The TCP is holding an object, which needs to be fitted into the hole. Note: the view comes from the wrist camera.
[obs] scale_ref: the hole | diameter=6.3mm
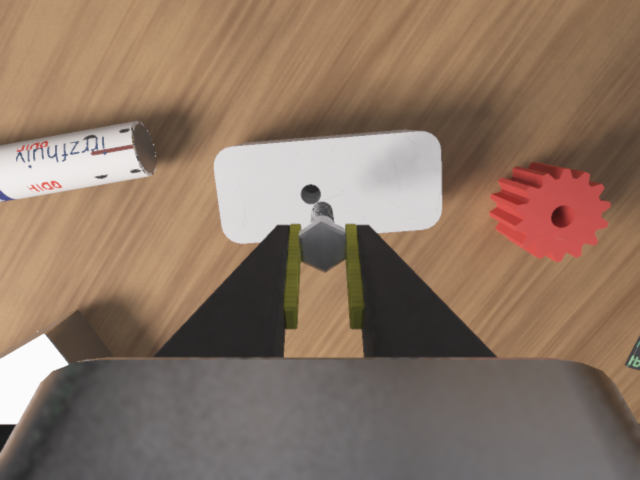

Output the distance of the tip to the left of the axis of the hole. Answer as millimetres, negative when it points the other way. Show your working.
Tip at x=322, y=211, hole at x=310, y=194
Gap along the axis ≈ 14.9 mm
Pushed straight in, it lands at x=321, y=202
Its miss has a component of 11.1 px right
Scale that way ≈ 3.23 px/mm
Offset = 11.1 / 3.23 = 3.4 mm
Answer: -3.4
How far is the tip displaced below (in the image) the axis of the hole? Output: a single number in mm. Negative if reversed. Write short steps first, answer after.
Tip at x=322, y=211, hole at x=310, y=194
Gap along the axis ≈ 14.9 mm
Pushed straight in, it lands at x=321, y=202
Its miss has a component of 8.0 px toward the bottom of the picture
Scale that way ≈ 3.2 px/mm
Offset = 8.0 / 3.2 = 2.5 mm
Answer: +2.5
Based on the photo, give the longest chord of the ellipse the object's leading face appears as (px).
21 px
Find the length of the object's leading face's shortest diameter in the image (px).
20 px
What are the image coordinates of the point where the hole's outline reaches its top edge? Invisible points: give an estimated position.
x=310, y=184
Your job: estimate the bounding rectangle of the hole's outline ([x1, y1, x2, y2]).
[300, 184, 321, 204]
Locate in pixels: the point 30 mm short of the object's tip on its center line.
x=322, y=237
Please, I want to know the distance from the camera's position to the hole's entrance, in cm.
14.5 cm
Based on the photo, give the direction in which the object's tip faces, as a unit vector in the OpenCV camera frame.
[0.00, -0.25, 0.97]
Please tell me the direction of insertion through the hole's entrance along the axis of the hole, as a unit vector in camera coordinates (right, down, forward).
[0.00, -0.25, 0.97]
